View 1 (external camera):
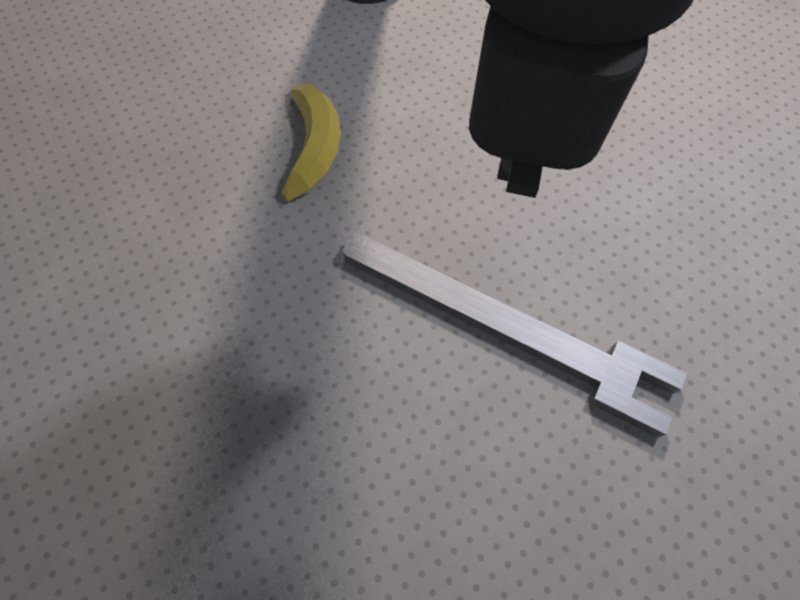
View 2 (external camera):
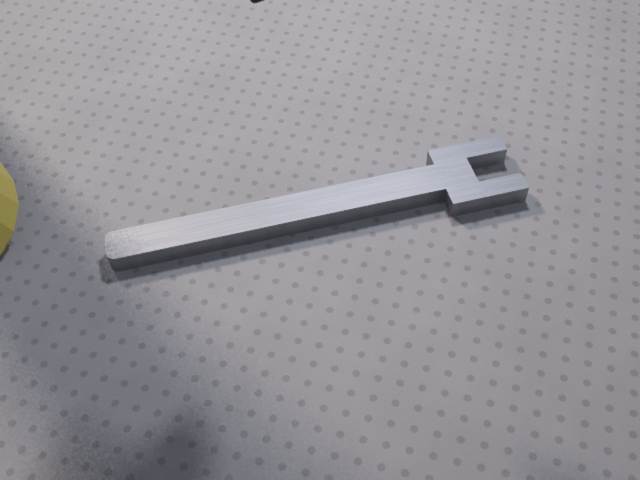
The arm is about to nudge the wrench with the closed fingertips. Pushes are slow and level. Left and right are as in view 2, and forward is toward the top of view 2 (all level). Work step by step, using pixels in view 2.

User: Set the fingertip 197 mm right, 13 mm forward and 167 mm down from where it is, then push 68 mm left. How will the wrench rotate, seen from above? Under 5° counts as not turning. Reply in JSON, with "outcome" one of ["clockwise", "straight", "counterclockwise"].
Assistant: Center of mass: (335, 204)
Path: (587, 195) to (481, 197)
Looking along the push, its line passes 4 mm right of the center of mass.
That leaves almost no lever to turn it.
Answer: {"outcome": "straight"}
